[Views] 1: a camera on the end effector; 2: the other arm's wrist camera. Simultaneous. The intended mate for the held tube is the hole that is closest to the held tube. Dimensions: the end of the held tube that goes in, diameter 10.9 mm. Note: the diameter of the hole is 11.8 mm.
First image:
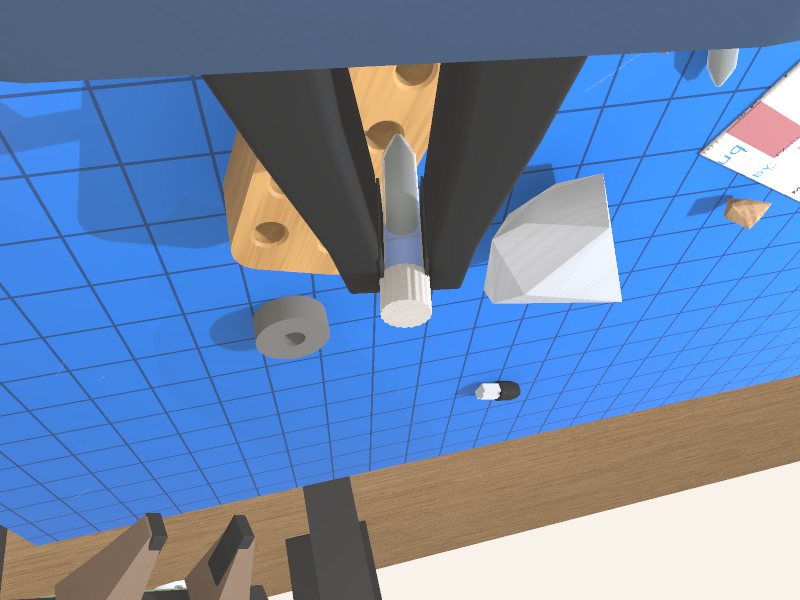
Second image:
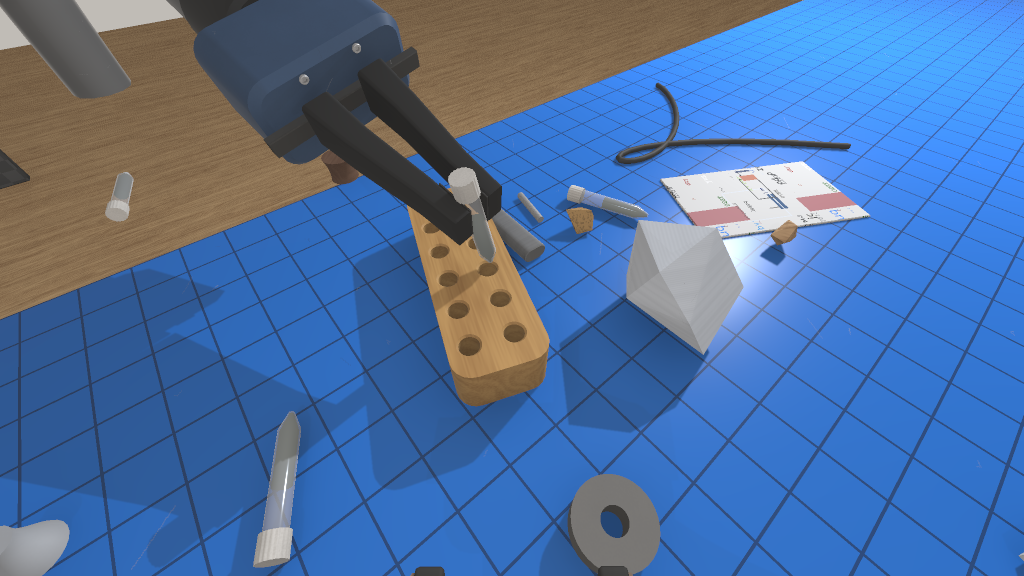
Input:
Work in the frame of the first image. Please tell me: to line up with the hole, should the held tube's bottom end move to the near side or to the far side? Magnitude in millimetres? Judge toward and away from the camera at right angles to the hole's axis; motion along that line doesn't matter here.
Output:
Far side, 0.5 mm
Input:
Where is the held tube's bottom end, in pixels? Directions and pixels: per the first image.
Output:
(397, 136)
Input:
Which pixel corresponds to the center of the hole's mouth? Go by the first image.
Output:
(383, 137)
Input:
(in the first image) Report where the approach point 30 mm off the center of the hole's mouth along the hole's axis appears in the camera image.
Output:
(406, 202)
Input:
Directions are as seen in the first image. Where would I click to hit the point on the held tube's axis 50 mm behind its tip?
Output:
(403, 256)
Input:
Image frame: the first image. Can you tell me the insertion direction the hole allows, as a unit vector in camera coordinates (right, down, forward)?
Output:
[-0.25, -0.80, 0.55]
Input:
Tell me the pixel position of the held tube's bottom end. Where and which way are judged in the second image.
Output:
(490, 261)
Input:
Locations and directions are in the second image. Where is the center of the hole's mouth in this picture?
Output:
(487, 268)
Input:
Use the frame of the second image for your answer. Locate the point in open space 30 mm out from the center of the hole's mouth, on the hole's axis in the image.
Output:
(484, 231)
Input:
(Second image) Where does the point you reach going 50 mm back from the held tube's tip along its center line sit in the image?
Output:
(471, 205)
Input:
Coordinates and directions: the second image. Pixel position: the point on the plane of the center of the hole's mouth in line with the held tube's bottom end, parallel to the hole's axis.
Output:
(490, 263)
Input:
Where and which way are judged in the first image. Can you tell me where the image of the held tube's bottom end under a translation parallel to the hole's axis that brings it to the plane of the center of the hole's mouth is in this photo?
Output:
(396, 132)
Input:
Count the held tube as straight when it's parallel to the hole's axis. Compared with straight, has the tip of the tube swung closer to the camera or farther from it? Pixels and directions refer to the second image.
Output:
farther
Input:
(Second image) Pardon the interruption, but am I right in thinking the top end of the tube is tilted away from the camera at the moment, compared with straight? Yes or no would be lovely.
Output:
No
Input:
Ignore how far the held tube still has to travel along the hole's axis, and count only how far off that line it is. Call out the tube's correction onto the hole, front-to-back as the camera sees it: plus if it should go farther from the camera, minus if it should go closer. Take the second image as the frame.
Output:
-3.8 mm
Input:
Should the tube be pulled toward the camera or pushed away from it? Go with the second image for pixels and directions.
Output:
pulled
